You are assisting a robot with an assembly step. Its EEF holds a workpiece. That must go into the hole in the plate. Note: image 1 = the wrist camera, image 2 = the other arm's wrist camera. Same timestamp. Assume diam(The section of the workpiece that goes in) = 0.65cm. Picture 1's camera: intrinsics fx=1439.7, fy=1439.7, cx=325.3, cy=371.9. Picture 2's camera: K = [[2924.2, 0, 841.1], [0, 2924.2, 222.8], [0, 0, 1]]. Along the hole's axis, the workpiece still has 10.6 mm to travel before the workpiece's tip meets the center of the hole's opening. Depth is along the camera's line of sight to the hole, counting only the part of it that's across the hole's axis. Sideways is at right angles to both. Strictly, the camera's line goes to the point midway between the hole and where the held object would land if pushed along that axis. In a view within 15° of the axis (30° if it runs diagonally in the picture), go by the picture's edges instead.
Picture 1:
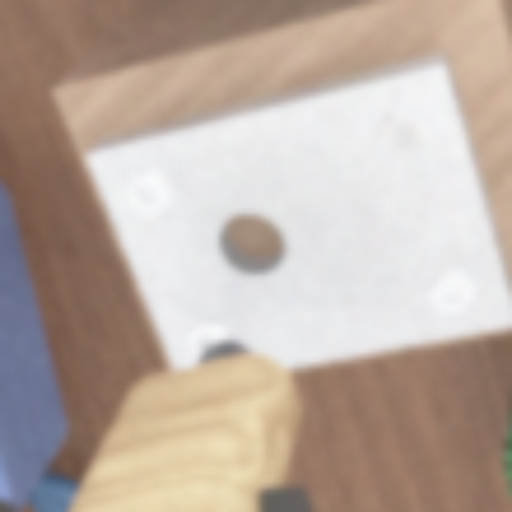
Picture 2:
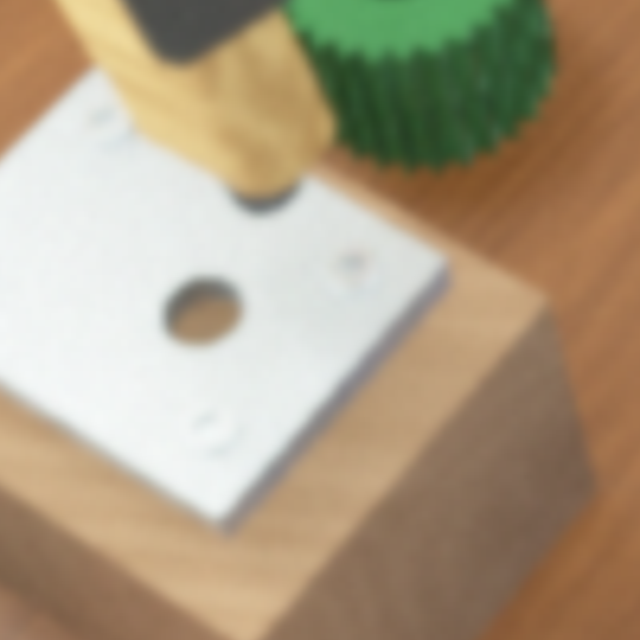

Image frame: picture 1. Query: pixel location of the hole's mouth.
(252, 244)
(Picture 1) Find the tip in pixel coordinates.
(229, 366)
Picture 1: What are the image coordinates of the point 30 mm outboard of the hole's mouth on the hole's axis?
(174, 391)
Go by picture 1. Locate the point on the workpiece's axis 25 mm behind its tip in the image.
(179, 495)
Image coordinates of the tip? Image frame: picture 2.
(267, 186)
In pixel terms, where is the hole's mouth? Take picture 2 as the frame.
(202, 311)
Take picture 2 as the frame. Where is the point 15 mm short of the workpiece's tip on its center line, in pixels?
(207, 76)
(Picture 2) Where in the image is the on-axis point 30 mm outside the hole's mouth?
(109, 103)
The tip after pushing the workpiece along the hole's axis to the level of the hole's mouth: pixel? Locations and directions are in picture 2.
(293, 255)
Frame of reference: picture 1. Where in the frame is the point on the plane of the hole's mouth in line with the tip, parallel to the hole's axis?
(253, 317)
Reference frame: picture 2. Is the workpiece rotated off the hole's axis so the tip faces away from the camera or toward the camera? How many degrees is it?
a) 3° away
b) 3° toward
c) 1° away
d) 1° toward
b
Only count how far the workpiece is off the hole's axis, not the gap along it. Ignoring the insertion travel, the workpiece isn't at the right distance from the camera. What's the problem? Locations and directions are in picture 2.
It's too far from the camera.
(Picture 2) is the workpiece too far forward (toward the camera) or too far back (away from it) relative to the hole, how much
too far back, 1.8 mm
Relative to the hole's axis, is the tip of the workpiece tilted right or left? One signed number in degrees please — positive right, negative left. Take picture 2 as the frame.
5
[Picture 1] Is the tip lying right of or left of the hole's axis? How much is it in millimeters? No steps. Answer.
Right, 3.7 mm
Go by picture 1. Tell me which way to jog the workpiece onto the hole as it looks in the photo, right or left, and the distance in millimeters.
Left, 3.7 millimeters
